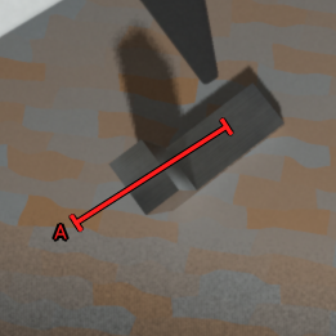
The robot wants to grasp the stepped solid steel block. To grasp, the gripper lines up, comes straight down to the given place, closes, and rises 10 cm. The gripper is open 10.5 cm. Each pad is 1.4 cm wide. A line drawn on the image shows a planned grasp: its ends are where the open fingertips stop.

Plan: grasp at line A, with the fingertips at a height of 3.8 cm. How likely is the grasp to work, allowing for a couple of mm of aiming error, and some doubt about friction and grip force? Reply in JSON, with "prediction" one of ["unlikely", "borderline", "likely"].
{"prediction": "likely"}
